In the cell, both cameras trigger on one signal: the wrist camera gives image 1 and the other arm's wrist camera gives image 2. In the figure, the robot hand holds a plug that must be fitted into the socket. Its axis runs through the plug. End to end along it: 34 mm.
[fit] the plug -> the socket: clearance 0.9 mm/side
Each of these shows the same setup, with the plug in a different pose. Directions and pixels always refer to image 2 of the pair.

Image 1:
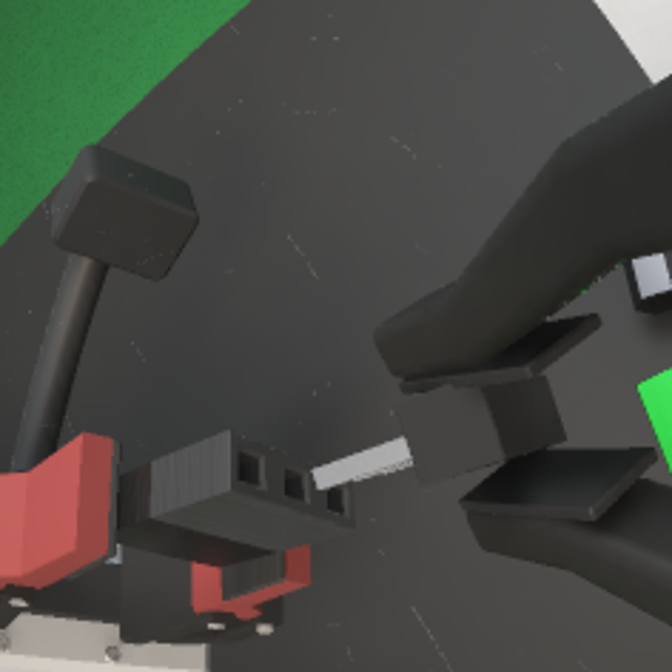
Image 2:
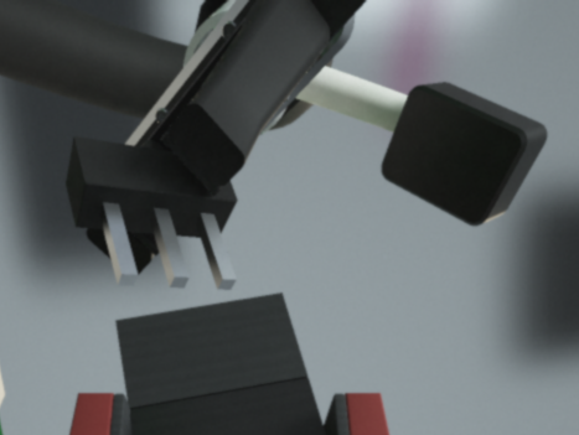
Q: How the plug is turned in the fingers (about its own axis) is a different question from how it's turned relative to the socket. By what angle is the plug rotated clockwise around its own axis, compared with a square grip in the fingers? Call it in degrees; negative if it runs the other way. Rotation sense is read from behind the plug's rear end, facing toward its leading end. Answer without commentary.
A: 22

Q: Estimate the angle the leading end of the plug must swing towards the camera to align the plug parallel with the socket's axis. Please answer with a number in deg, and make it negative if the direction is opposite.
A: 4

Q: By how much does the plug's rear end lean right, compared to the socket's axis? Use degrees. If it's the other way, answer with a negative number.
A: -4

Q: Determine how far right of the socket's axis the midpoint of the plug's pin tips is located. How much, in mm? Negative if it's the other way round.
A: -2.7

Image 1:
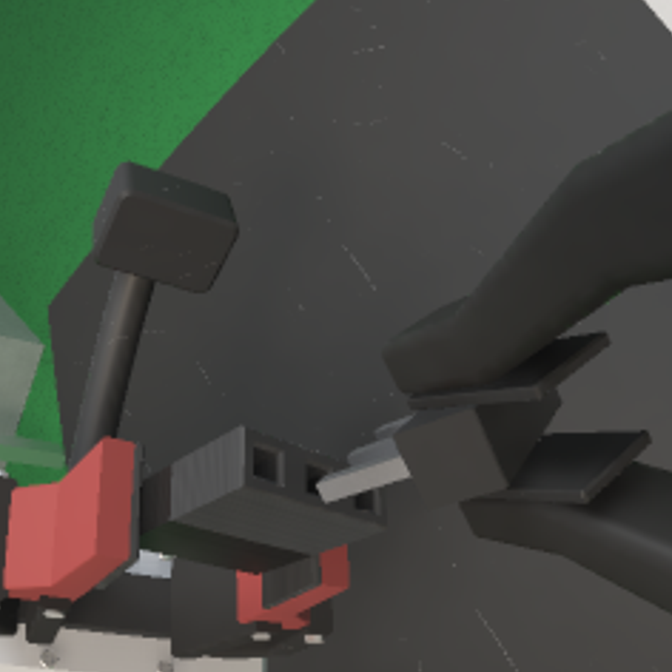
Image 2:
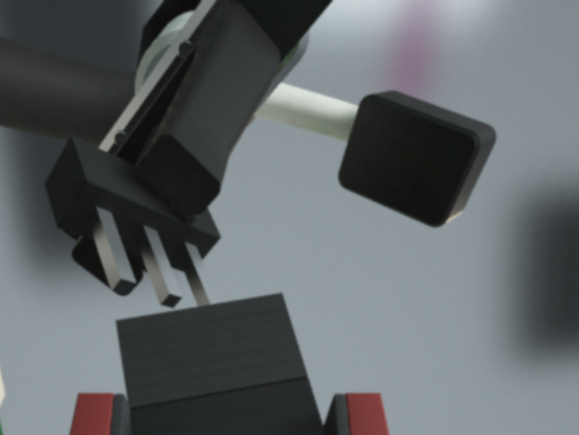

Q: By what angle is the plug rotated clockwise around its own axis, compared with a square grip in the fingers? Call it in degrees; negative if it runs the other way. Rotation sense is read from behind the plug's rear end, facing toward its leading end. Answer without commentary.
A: 5

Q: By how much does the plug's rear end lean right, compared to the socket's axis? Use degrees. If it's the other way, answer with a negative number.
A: -8

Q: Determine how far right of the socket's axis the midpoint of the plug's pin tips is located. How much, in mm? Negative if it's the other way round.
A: -5.2

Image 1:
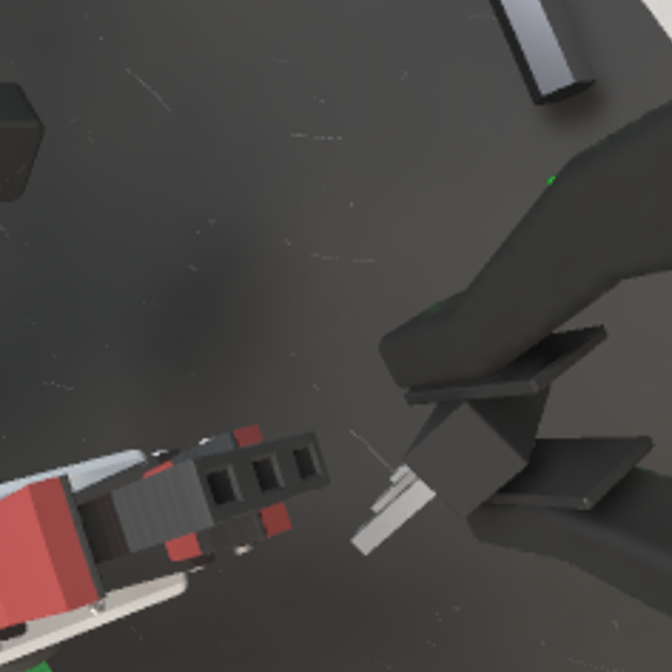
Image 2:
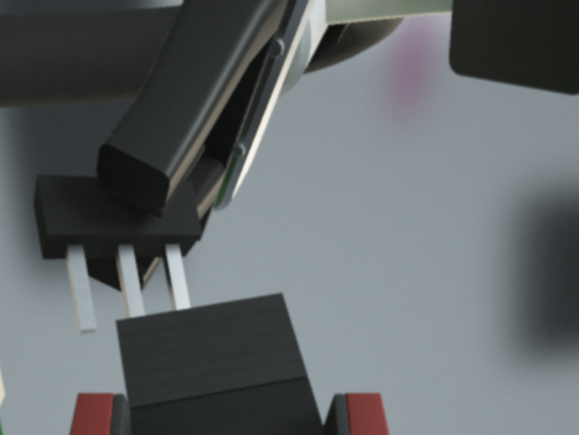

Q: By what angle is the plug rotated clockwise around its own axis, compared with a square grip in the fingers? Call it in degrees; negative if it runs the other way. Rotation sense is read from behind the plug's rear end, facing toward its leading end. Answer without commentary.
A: 1

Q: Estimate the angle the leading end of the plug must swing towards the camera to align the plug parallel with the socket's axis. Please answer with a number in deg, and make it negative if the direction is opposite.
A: 22

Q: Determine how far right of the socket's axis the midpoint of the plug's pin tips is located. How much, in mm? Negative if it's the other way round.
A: -14.5

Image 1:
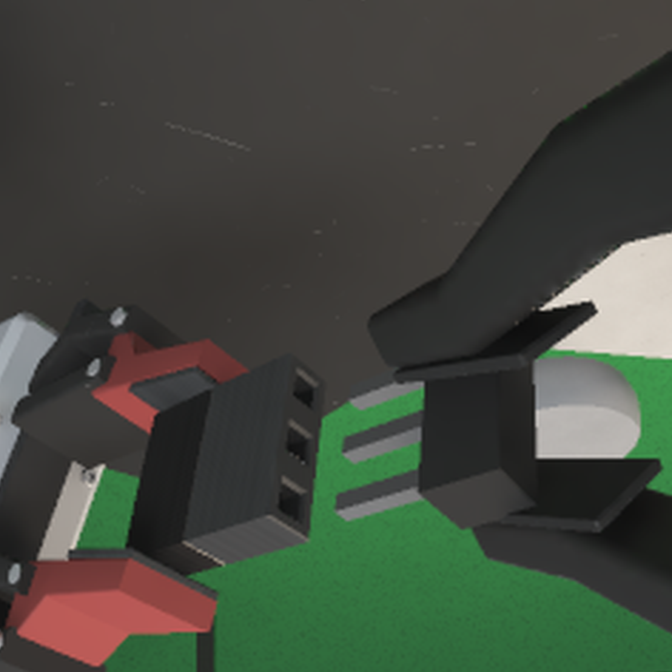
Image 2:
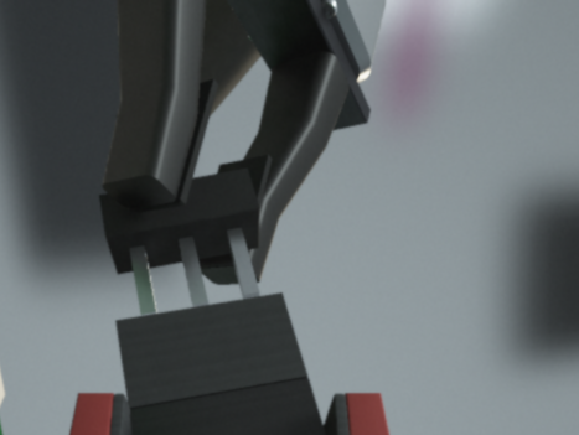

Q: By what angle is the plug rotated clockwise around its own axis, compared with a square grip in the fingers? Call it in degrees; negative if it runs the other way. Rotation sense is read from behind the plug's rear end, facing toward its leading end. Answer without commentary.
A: -31

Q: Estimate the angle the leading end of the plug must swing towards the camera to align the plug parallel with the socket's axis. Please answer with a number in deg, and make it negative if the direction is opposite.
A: 0

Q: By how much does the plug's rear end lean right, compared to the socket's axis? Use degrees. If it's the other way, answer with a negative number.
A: 0

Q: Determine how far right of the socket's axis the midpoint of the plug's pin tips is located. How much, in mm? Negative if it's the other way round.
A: 0.8

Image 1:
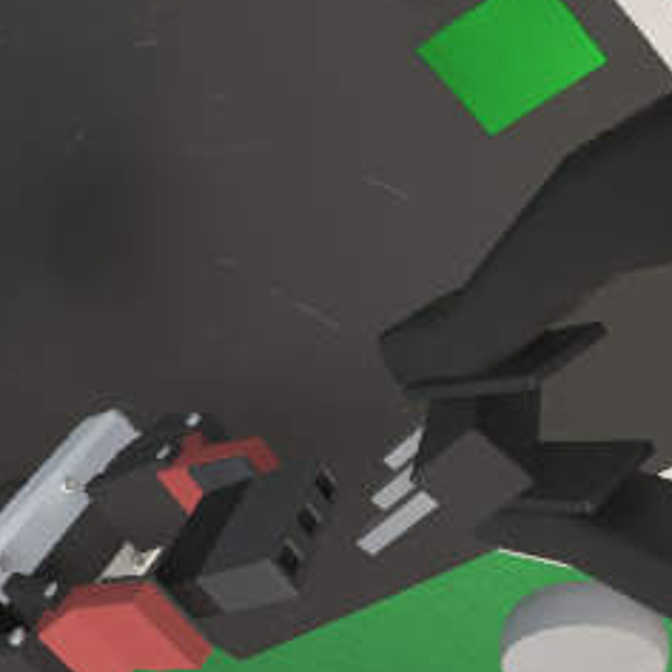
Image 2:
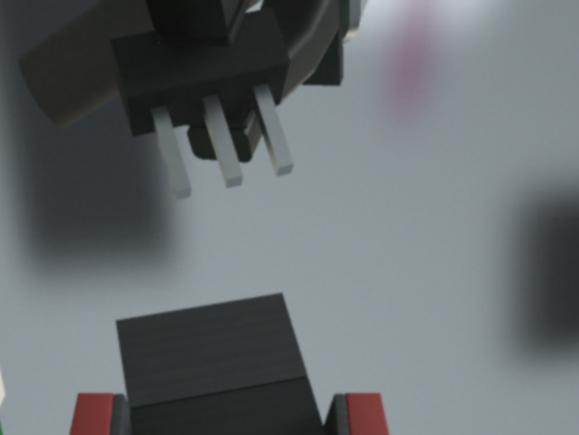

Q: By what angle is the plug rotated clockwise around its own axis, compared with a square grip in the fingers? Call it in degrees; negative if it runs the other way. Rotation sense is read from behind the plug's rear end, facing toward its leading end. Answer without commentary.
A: -12

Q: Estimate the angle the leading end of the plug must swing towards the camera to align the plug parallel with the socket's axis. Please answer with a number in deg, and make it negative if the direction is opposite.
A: 19

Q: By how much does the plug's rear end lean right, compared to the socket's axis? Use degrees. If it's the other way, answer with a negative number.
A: -3

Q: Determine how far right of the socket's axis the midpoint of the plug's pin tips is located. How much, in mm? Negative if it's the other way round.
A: 14.9
